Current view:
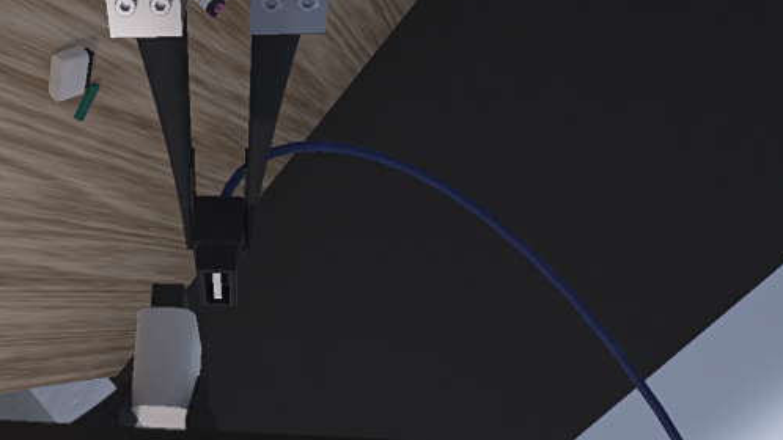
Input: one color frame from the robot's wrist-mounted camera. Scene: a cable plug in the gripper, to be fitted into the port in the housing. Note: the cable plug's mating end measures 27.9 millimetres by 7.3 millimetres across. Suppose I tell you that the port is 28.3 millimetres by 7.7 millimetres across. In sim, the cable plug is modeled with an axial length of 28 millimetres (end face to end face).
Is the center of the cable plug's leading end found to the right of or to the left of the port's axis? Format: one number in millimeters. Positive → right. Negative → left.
-12
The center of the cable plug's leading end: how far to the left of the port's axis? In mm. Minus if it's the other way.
12
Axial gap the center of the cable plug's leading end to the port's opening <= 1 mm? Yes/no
No
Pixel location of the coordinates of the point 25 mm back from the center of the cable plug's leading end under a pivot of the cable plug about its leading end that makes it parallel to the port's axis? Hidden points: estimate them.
(166, 406)
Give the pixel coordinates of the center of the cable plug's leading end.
(173, 304)
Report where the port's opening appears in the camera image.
(217, 289)
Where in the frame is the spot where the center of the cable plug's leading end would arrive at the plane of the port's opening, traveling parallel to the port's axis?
(179, 214)
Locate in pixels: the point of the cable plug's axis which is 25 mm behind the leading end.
(166, 406)
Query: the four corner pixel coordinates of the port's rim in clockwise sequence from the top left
(202, 272), (228, 272), (229, 304), (206, 303)
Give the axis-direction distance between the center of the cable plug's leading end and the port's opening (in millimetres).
24 mm
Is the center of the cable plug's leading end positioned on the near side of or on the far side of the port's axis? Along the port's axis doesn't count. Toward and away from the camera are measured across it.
Near side
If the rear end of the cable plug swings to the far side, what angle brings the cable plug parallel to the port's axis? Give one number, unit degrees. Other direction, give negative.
0
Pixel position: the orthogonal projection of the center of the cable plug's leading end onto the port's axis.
(213, 361)
